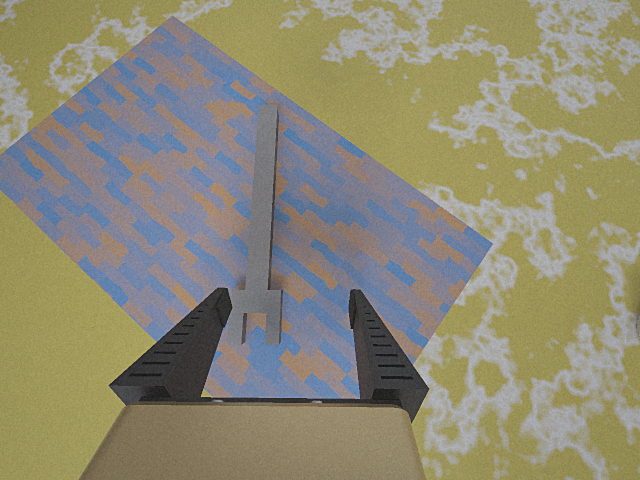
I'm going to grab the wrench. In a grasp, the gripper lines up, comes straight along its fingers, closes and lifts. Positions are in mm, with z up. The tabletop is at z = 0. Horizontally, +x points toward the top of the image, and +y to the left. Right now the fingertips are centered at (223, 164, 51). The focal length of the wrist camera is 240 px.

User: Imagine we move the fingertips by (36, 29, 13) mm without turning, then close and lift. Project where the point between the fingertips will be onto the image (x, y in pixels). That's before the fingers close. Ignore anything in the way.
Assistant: (238, 234)

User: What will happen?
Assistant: The fingers miss it, and close on air.

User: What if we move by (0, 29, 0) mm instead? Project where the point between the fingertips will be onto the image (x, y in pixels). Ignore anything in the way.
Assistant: (241, 298)

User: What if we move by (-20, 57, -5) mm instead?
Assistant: (196, 331)

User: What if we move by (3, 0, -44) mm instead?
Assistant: (296, 293)

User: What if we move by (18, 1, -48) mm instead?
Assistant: (296, 274)

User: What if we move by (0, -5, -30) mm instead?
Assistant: (302, 297)

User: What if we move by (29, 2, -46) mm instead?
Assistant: (295, 261)
